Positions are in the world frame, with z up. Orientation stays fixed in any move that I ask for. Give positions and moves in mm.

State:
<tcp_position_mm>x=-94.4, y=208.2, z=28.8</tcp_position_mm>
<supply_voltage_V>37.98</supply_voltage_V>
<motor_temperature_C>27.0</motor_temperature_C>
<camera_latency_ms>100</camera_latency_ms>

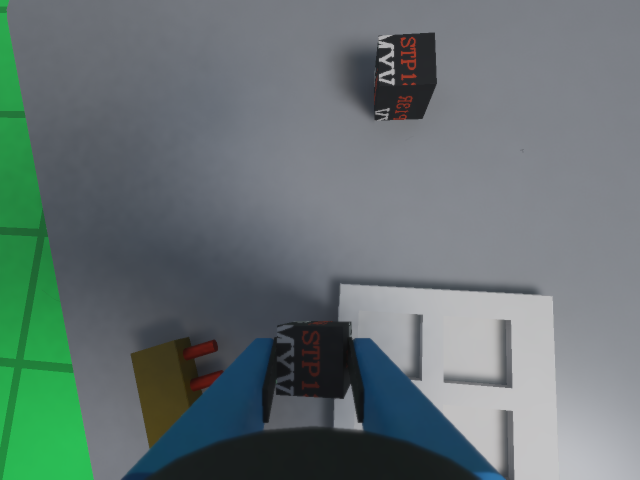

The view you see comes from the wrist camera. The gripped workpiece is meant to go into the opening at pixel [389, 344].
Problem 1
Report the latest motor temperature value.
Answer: 27.0 C
